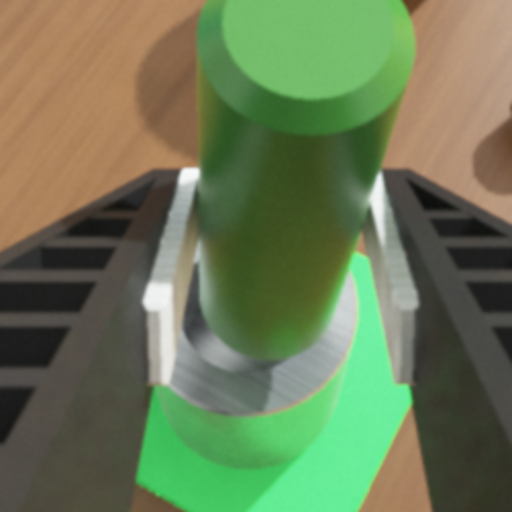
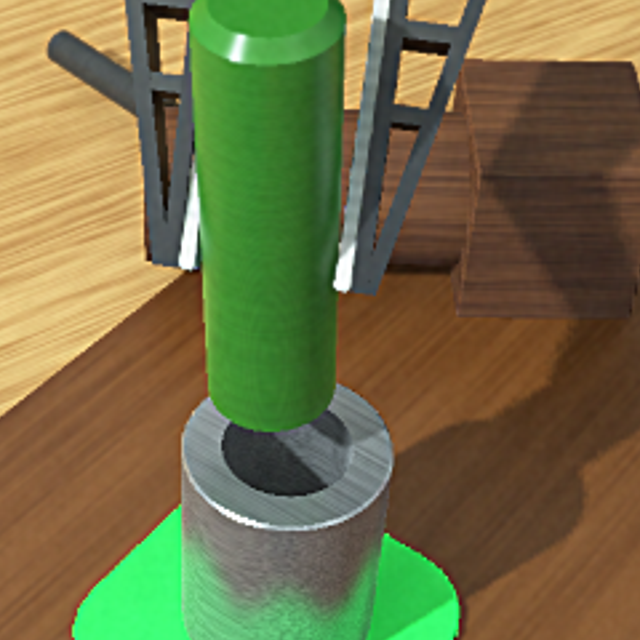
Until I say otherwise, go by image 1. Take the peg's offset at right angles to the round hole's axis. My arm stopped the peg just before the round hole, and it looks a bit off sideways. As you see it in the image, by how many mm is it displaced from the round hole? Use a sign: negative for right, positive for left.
-2.6 mm

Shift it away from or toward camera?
Away

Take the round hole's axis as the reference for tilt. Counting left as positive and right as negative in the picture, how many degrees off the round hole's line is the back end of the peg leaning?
-2°
